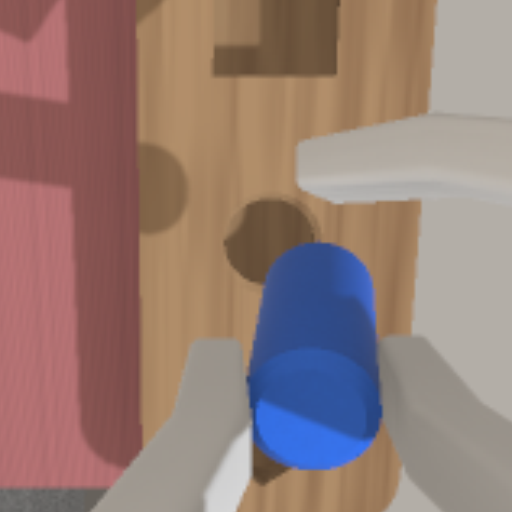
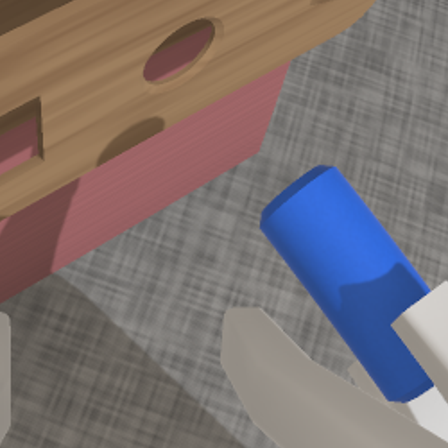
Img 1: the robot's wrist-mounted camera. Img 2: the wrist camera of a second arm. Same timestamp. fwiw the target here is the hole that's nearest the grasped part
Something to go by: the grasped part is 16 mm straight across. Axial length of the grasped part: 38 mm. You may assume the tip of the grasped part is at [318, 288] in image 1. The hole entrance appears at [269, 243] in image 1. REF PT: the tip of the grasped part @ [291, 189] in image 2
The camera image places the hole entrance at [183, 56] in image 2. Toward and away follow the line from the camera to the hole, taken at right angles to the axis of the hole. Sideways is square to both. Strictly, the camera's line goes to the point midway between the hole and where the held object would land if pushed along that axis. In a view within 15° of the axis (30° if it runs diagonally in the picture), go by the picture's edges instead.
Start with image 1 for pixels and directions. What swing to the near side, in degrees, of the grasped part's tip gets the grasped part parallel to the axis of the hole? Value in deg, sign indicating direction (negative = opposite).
0

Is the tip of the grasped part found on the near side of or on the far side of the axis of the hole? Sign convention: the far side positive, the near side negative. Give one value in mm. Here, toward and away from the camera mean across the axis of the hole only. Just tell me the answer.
-1.7

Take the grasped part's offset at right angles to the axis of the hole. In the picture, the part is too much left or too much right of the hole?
Too much right

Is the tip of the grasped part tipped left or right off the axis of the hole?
right
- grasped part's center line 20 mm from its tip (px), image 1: [315, 348]
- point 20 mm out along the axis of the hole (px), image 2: [252, 135]
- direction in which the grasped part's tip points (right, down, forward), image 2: [-0.57, -0.79, 0.23]
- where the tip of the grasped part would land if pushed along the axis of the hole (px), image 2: [170, 48]
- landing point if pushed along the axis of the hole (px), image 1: [295, 226]
